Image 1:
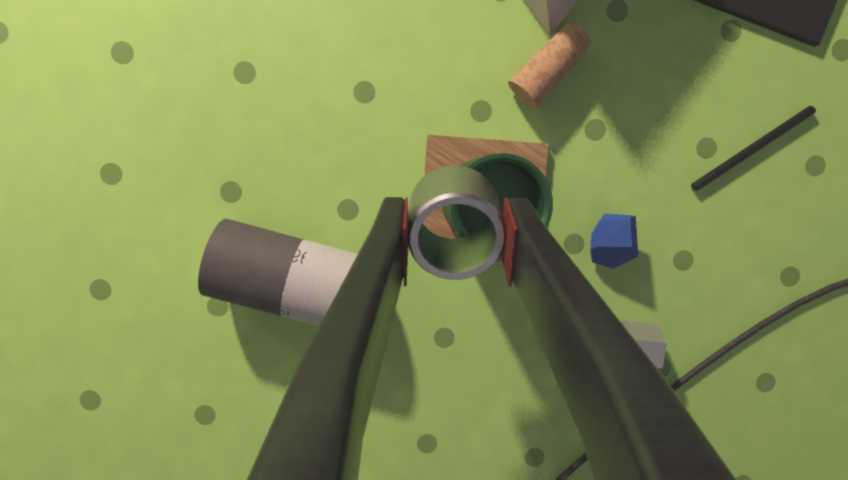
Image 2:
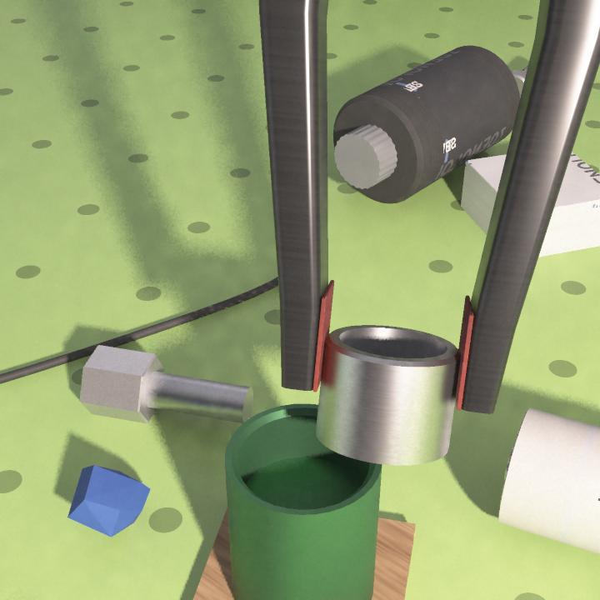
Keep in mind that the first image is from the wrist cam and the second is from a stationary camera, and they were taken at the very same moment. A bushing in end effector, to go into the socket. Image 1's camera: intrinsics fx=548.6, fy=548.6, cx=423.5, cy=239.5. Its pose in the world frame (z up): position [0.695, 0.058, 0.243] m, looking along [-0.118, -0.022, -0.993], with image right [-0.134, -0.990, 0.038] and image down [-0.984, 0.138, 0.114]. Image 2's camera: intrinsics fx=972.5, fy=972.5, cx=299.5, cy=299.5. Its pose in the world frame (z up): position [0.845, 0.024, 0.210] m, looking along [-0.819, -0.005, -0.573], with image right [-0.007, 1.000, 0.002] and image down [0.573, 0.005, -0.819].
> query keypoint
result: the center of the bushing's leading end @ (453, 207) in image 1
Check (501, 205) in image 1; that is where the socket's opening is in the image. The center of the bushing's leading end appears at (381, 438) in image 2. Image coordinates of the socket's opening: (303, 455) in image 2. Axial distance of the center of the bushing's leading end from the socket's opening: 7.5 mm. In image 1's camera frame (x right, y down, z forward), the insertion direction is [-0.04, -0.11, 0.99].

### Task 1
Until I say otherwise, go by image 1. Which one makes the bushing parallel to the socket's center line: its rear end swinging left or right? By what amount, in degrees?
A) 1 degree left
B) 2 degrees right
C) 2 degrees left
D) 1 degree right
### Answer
B

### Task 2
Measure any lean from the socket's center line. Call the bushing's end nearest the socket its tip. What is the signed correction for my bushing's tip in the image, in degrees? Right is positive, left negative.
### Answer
-2°

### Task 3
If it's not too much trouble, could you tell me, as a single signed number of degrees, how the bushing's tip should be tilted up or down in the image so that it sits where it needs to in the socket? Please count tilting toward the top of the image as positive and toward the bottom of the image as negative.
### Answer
-22°

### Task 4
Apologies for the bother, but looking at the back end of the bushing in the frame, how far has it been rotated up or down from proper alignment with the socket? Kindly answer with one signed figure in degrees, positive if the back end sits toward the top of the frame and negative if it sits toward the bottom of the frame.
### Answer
-22°
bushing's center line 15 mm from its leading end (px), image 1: (455, 227)
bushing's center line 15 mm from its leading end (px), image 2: (389, 375)
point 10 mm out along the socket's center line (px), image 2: (303, 423)
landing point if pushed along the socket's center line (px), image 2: (380, 462)
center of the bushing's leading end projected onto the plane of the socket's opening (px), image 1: (451, 206)

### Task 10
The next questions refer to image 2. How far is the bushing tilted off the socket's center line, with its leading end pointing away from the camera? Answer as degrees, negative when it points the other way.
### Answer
-22

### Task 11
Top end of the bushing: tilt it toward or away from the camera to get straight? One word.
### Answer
toward
